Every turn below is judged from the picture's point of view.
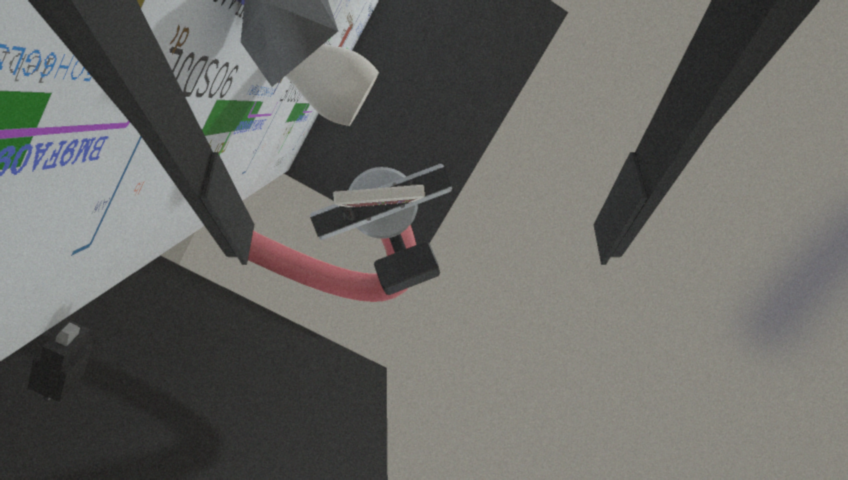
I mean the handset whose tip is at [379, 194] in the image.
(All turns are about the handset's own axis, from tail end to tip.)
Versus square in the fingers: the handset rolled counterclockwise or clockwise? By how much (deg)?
16° clockwise
